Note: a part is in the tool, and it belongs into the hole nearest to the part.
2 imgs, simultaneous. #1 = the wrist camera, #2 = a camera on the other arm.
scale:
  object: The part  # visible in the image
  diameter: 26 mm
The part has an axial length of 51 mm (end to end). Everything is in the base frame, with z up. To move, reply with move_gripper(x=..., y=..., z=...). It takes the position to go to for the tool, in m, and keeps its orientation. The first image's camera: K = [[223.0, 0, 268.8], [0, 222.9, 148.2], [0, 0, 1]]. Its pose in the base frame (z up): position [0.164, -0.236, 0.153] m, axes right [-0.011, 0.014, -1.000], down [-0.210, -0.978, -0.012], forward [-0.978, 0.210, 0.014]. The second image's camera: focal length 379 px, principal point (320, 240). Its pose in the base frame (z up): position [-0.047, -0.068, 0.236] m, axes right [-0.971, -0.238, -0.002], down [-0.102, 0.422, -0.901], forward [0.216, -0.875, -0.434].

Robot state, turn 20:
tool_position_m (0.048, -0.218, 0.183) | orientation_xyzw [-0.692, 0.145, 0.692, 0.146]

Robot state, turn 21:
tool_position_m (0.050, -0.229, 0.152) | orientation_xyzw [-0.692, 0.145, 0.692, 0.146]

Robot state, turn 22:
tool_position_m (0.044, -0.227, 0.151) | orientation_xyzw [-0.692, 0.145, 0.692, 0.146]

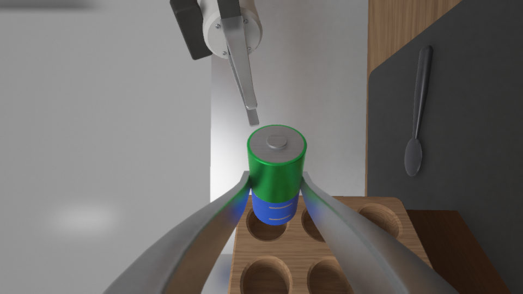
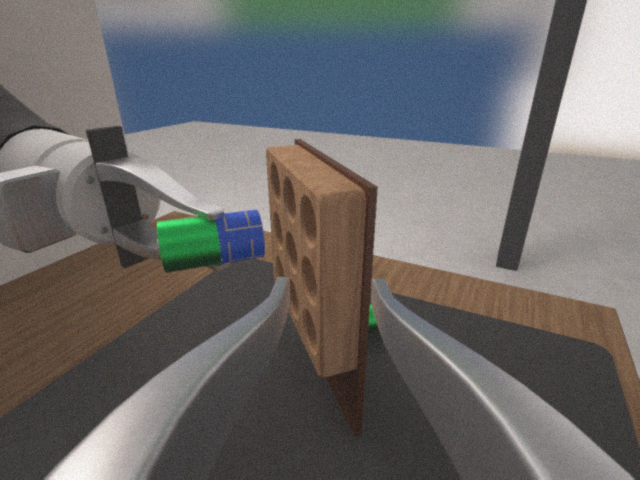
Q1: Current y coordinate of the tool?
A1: -0.227 m
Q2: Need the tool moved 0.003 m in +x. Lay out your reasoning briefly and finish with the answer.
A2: Now at (0.044, -0.227, 0.151)
Move by (0.003, 0.000, 0.000)
x: 0.044 + 0.003 = 0.047
y: -0.227 + 0.000 = -0.227
z: 0.151 + 0.000 = 0.151
Answer: move_gripper(x=0.047, y=-0.227, z=0.151)
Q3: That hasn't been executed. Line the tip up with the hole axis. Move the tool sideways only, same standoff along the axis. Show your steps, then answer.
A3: Now at (0.044, -0.227, 0.151)
Move by (-0.002, 0.003, 0.004)
x: 0.044 - 0.002 = 0.042
y: -0.227 + 0.003 = -0.224
z: 0.151 + 0.004 = 0.155
Answer: move_gripper(x=0.042, y=-0.224, z=0.155)
